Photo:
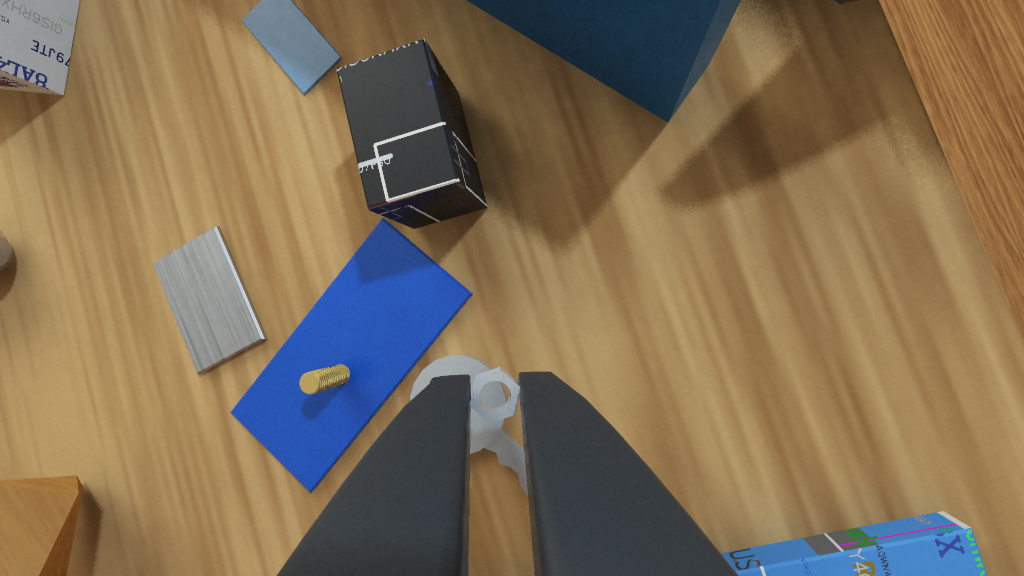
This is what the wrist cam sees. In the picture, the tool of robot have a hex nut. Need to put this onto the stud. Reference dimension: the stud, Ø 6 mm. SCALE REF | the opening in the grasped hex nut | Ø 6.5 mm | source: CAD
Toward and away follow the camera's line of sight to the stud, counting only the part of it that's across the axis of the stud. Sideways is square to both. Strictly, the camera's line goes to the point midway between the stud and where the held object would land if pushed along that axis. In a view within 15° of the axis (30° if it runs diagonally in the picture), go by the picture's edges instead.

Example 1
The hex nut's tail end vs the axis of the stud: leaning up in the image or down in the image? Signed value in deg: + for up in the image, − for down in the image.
-5

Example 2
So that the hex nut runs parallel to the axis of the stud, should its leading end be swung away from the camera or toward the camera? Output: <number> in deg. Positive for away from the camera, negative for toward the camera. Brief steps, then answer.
Leading end at (495,392)
10 mm back along its center line: (495,401)
If it were straight, that would be at (485,401)
The difference has a component of 8.8 px toward the camera
At about 5.0 px/mm, that's 8.8 / 5.0 = 1.8 mm
Its tail end leans asin(1.8 / 10) = 10° that way, so its leading end points away from the camera
So: -10

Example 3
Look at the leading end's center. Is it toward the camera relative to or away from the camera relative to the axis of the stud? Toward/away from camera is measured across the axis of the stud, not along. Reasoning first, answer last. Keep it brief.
Leading end at (495,392), stud at (309,383)
Gap along the axis ≈ 15.4 mm
Pushed straight on, it lands at (507,380)
Its miss has a component of 184.9 px toward the camera
Scale that way ≈ 3.77 px/mm
Offset = 184.9 / 3.77 = 49.0 mm
So: Toward
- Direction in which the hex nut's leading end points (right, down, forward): [-0.04, 0.03, 1.00]
